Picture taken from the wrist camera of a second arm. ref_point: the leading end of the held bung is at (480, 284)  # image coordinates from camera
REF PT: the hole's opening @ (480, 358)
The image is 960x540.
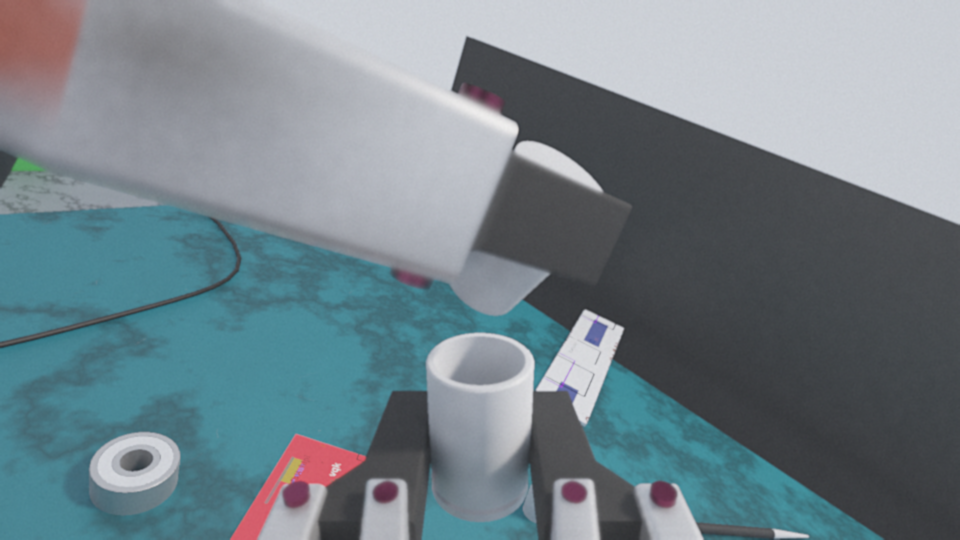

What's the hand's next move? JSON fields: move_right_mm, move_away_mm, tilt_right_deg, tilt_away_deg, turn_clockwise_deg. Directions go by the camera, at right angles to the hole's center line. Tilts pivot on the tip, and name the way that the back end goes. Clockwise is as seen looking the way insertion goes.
{"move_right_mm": -0.1, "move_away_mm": -4.8, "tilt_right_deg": -30, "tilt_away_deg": 18, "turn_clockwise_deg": 0}
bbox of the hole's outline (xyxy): [434, 336, 525, 385]
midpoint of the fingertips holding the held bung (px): (545, 213)
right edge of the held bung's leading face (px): (513, 298)
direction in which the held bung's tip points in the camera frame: [-0.50, 0.66, 0.56]
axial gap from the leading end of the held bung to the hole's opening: 14 mm
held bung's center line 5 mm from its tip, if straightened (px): (480, 261)
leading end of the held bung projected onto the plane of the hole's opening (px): (480, 346)
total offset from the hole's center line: 5 mm
